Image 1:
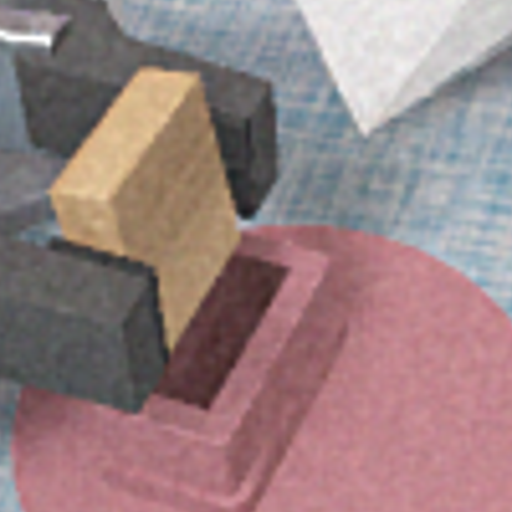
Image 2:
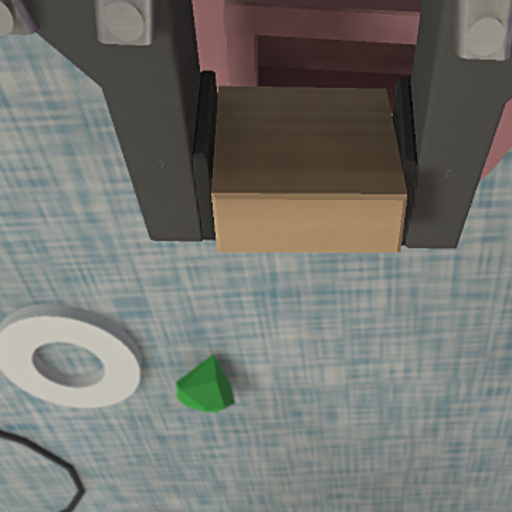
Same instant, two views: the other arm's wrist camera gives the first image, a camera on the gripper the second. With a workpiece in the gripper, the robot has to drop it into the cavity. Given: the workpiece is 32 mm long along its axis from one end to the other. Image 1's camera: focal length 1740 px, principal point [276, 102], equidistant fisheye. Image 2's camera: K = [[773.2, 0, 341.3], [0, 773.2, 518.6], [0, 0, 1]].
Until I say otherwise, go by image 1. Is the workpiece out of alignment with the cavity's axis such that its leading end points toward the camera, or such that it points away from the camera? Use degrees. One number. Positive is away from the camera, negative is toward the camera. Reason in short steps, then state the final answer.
If it were straight, the workpiece would be seen about 42° from end-on
It's seen about 48° from end-on
Its back end leans 48 - 42 = 6° away from the camera, so its leading end points toward the camera
Final answer: -6

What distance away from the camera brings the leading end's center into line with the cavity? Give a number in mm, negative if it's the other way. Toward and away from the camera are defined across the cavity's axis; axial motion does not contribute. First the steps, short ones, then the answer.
Image 1: leading end at [175, 296], cavity at [214, 326]
Image 2: leading end at [302, 114], cavity at [341, 76]
Let g be the gap along the axis, d the offset away from image 1's camera, and s the offset to the right in image 1
s ≈ -5.0 mm
In image 1 it looks 5.3 mm out along the axis: 0.66 g + 0.75 d + 0.01 s = 5.3
In image 2 it looks 5.4 mm out along the axis: 0.52 g - 0.4 d + 0.75 s = 5.4
Solving: g = 13.8 mm, d = -5.0 mm
Final answer: 5.0

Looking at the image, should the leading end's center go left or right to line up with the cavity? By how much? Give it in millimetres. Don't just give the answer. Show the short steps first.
Leading end at [175, 296], cavity at [214, 326]
Gap along the axis ≈ 13.7 mm
Pushed straight in, it lands at [186, 355]
Its miss has a component of 32.3 px left
Scale that way ≈ 6.46 px/mm
Offset = 32.3 / 6.46 = 5.0 mm
Final answer: 5.0 mm right

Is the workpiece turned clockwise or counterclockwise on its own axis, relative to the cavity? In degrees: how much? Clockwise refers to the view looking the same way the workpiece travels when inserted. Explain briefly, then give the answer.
Across its leading end, its midline runs from [151, 292] to [200, 301]
Matched to the cavity, that would run from [151, 291] to [200, 301]
So it's rolled about 1° counterclockwise
Final answer: 1 degree counterclockwise

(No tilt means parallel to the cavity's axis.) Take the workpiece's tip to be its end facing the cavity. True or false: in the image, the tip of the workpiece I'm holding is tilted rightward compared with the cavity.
True

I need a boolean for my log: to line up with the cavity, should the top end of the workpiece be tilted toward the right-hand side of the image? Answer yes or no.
yes
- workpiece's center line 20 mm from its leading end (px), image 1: [144, 194]
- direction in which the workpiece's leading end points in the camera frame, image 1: [0.18, 0.79, 0.59]
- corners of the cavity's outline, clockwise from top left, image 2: [253, 34], [432, 45], [420, 115], [256, 106]
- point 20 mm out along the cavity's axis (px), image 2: [343, 149]
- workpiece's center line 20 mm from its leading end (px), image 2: [307, 180]
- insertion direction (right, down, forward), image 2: [-0.02, -0.88, 0.48]
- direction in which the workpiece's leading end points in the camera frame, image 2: [-0.06, -0.81, 0.59]
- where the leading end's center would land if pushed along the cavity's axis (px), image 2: [303, 66]

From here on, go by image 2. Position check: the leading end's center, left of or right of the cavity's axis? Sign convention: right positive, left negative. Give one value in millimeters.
-6.7
